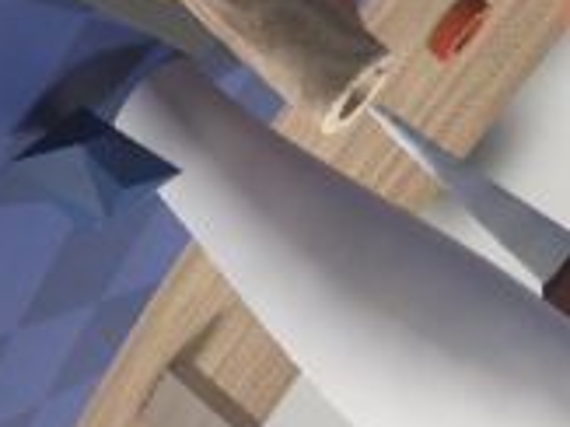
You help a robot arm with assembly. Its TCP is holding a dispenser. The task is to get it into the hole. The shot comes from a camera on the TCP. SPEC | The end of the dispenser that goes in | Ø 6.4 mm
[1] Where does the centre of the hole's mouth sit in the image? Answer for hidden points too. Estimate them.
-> (360, 94)
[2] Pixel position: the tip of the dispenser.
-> (370, 104)
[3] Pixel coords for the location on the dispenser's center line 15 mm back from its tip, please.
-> (478, 194)
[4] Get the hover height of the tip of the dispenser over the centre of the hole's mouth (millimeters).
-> 1.5
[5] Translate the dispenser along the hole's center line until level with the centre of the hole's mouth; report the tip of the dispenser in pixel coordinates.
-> (360, 95)
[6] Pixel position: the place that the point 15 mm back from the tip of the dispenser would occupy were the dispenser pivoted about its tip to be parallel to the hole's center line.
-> (478, 194)
